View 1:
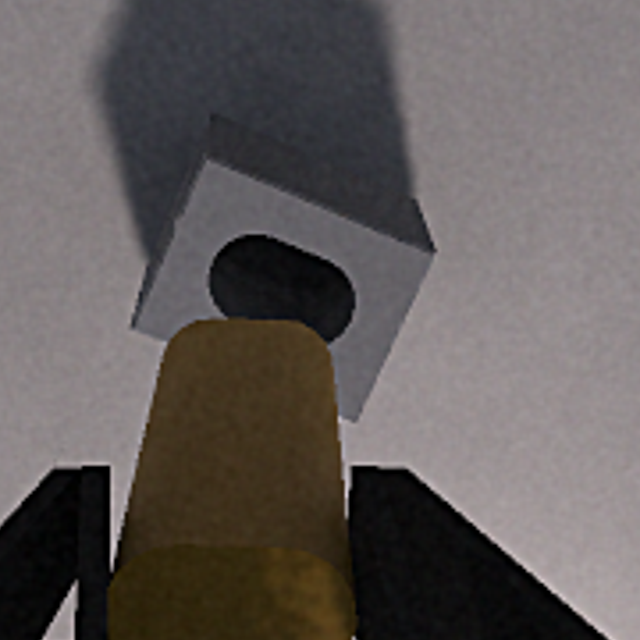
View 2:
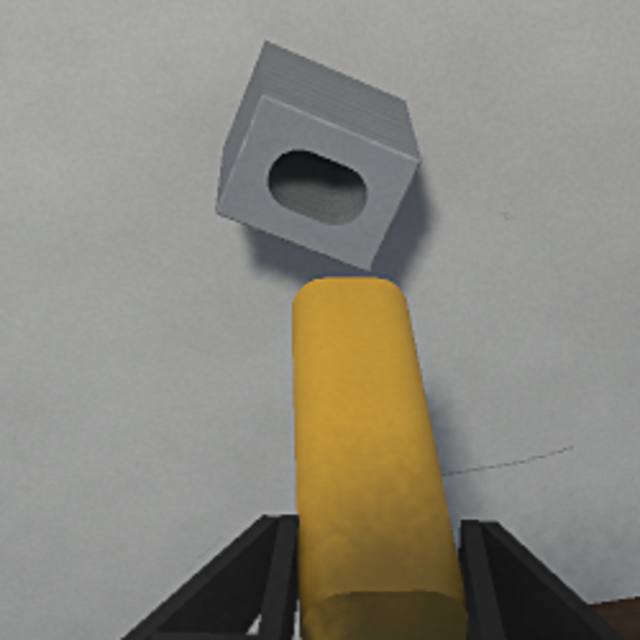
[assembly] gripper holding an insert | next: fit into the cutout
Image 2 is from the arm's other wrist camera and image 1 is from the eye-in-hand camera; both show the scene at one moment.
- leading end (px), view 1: x=247, y=370
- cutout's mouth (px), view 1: x=281, y=291
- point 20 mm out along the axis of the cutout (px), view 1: x=282, y=339
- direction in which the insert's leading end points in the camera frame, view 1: [0.07, -0.29, 0.96]
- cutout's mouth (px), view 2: x=317, y=188
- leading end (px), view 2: x=349, y=310
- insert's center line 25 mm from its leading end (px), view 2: x=361, y=417
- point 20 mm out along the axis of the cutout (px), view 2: x=321, y=241
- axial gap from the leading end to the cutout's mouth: 37 mm
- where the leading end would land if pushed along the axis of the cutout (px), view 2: x=338, y=198
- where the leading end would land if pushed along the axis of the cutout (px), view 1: x=250, y=275
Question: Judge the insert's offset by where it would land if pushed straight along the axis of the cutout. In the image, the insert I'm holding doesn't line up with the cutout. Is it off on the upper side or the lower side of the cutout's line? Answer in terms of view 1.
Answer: upper
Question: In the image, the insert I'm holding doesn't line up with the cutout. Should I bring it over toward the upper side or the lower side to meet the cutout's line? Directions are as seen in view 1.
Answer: lower
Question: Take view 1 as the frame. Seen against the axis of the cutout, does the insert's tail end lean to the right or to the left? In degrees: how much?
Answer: 0°
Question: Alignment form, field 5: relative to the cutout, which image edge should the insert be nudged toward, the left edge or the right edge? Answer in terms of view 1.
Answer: Right edge
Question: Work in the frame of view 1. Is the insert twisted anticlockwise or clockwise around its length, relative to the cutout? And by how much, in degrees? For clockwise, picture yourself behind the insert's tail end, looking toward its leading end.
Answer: 22° anticlockwise
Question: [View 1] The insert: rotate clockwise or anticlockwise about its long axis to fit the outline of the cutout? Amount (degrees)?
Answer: 22° clockwise
